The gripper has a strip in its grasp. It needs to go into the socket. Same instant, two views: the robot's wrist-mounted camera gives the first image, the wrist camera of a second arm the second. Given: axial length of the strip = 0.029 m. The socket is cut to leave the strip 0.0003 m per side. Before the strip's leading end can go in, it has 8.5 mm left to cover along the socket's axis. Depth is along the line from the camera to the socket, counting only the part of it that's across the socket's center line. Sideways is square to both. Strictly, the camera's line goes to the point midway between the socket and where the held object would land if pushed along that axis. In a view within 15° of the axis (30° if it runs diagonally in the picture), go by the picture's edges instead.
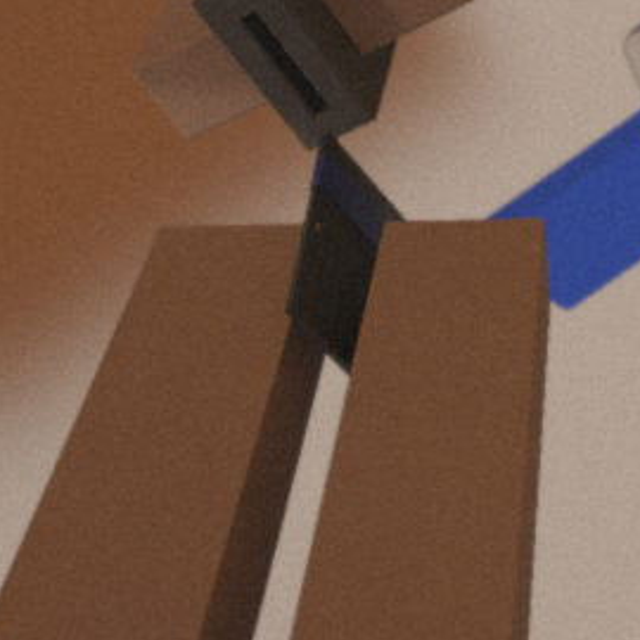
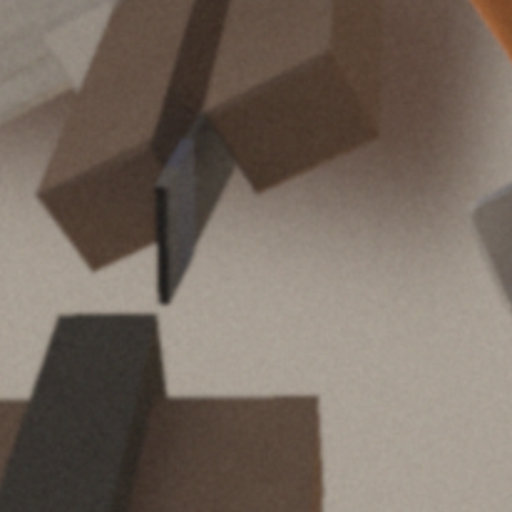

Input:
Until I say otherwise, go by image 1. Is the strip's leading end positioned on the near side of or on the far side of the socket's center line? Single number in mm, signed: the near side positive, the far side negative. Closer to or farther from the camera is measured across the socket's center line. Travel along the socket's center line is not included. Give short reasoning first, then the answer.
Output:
Image 1: leading end at (364,179), socket at (285,65)
Image 2: leading end at (162,247), socket at (121,402)
Let g be the gap along the axis, d the offset away from image 1's camera, and s the offset to the right in image 1
s ≈ 10.3 mm
In image 1 it looks 7.5 mm out along the axis: 0.54 g + 0.84 d - 0.06 s = 7.5
In image 2 it looks 0.0 mm across the axis (right is positive): -0.92 d + 0.38 s = 0.0
Solving: g = 8.4 mm, d = 4.3 mm
Final answer: -4.3

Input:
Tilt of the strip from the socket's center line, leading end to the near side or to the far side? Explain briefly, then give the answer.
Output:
Leading end at (364,179)
20 mm back along its center line: (346,294)
If it were straight, that would be at (329,313)
The difference has a component of 21.3 px to the near side
At about 9.11 px/mm, that's 21.3 / 9.11 = 2.3 mm
Its rear end leans asin(2.3 / 20) = 7° that way, so its leading end points to the far side
Final answer: far side

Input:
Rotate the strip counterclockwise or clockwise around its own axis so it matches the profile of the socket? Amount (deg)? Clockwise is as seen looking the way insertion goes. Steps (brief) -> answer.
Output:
Across its leading end, its midline runs from (325,135) to (401,222)
Matched to the socket, that would run from (329,132) to (398,224)
So it's rolled about 4° counterclockwise
Final answer: 4° clockwise

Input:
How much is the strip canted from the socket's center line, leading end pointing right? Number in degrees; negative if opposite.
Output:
-2

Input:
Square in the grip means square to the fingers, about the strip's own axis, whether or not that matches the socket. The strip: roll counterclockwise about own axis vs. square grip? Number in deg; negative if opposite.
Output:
31
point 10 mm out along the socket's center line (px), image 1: (264,120)
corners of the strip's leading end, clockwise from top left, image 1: (320,138), (330,132), (406,219), (397,225)
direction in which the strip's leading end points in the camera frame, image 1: [-0.10, -0.50, 0.86]
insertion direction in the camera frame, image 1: [-0.02, -0.58, 0.81]
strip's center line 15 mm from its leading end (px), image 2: (201,174)
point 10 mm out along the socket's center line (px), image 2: (138,338)
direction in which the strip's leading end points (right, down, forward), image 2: [-0.12, 0.52, -0.84]
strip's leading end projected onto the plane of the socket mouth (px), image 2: (149,298)
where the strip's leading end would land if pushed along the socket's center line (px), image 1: (376,132)

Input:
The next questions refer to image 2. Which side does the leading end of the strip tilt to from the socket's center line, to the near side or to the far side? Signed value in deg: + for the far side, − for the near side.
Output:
0
